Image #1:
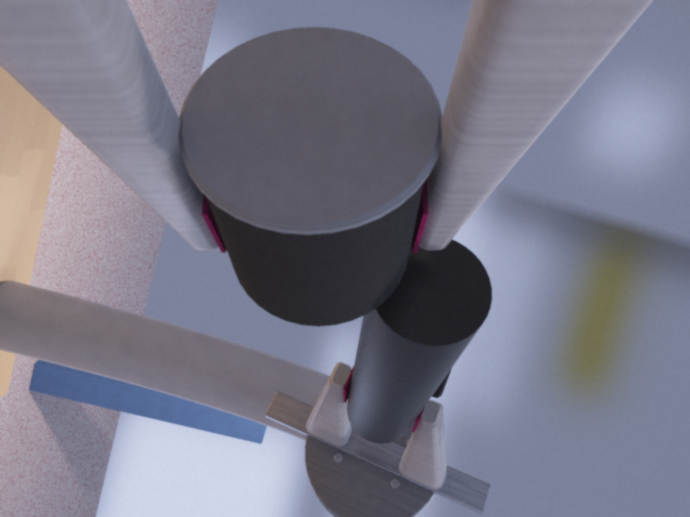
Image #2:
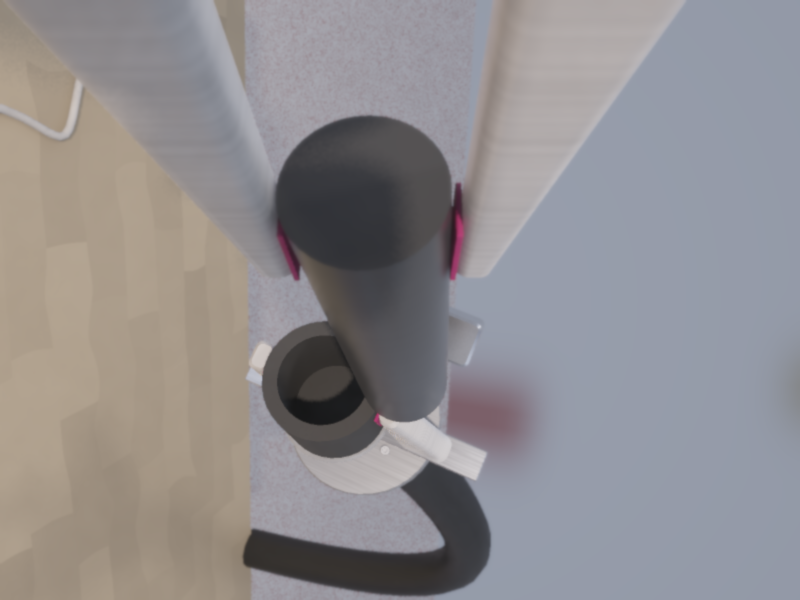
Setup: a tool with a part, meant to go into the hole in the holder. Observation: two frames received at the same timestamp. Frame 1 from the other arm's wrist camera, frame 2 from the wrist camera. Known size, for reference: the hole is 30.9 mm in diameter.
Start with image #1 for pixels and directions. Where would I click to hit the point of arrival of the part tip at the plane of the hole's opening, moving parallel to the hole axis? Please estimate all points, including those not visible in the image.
(432, 281)
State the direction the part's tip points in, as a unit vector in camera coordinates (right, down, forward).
[0.04, -0.46, -0.89]
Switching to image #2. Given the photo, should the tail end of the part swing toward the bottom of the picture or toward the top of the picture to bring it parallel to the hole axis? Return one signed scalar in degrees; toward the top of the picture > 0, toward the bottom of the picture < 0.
-0.1
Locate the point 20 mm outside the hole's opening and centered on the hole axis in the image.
(314, 363)
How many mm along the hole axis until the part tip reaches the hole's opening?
2.8 mm
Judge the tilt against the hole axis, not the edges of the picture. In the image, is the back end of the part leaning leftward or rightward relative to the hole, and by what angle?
Leftward, 2.4°
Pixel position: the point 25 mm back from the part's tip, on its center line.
(399, 359)
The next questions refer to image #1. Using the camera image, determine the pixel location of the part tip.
(431, 287)
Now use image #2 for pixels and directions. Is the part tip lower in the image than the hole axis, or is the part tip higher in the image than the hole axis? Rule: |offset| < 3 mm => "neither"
neither
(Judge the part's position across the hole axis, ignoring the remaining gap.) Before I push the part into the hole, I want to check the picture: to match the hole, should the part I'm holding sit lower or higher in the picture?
higher
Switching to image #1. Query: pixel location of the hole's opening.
(320, 243)
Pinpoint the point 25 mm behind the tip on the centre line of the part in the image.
(414, 325)
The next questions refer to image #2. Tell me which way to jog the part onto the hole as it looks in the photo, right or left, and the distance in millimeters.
Left, 27.3 millimeters
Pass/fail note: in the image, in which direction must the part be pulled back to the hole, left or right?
Left
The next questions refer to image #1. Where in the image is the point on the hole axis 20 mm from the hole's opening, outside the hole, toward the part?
(323, 281)
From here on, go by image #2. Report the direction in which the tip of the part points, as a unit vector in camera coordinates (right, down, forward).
[0.06, 0.36, 0.93]
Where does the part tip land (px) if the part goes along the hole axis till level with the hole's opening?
(404, 382)
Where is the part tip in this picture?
(404, 380)
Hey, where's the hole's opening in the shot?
(323, 379)
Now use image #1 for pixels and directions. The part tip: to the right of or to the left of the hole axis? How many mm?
Right, 26.4 mm
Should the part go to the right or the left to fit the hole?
It should go to the left.
